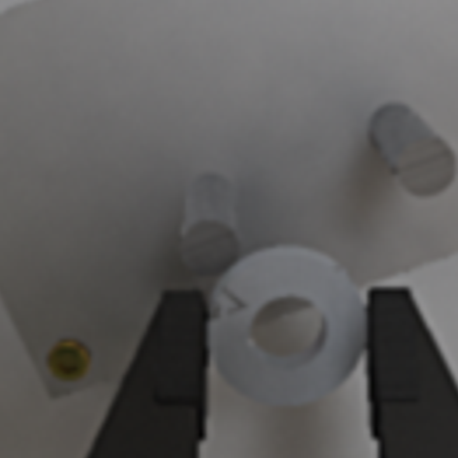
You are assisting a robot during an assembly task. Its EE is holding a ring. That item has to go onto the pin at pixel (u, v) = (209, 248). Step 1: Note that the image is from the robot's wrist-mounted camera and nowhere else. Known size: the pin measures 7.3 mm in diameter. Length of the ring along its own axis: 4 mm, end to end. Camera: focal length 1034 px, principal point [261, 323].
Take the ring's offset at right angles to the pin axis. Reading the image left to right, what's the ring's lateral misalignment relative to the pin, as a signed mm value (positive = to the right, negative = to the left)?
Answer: +8.4 mm
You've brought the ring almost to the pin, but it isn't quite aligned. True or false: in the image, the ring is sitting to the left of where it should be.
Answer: False
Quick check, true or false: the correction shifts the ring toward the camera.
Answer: True
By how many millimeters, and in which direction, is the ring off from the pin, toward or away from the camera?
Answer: 9.6 mm away from the camera
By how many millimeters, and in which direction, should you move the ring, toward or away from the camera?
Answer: 9.6 mm toward the camera
